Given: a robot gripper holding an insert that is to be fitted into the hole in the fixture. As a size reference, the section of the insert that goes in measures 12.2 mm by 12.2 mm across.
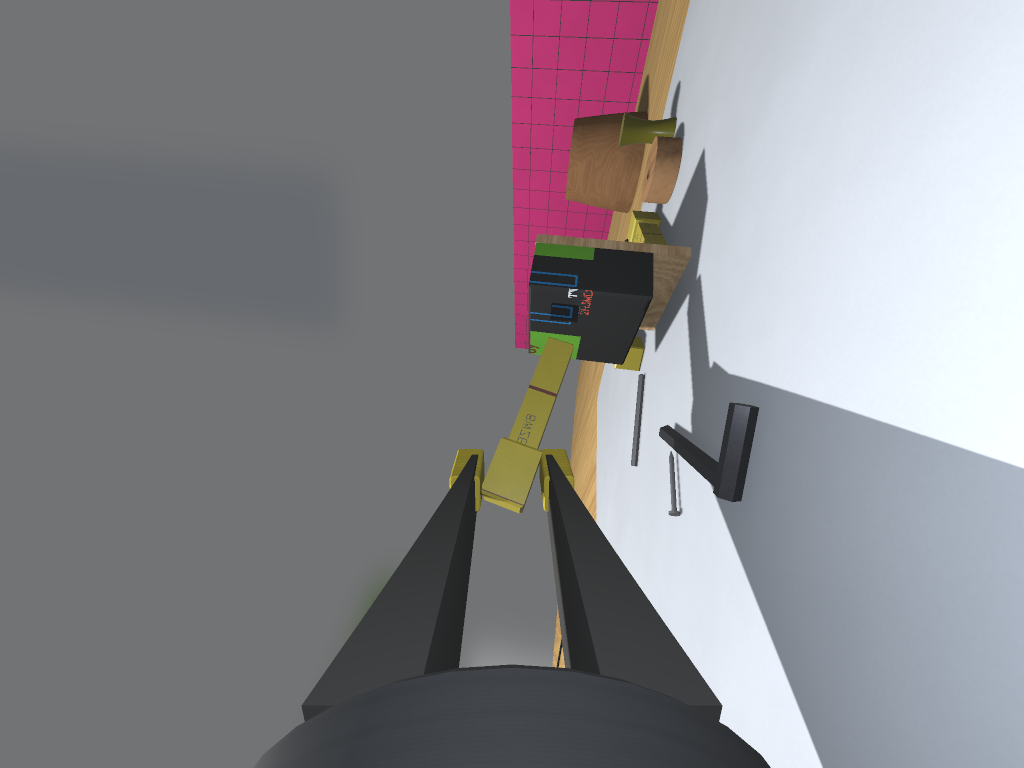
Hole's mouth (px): (564, 312)
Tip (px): (560, 346)
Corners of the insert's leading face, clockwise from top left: (550, 337), (572, 344), (569, 355), (548, 349)
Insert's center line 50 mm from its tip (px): (523, 443)
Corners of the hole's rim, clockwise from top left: (551, 302), (580, 305), (577, 322), (550, 319)
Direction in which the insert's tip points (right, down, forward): [0.35, -0.84, 0.40]
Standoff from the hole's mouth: 0.0218 m
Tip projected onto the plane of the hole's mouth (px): (565, 309)
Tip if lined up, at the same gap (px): (560, 350)
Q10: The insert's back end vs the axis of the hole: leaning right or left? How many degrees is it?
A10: Left, 11.5°
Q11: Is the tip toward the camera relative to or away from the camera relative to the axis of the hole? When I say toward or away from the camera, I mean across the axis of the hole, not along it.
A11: Toward
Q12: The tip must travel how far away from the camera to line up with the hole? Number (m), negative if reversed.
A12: 0.0030
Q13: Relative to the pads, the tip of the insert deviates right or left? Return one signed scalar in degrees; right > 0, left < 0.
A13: 20.6
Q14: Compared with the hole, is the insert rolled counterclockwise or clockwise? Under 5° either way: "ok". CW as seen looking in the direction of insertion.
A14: ok
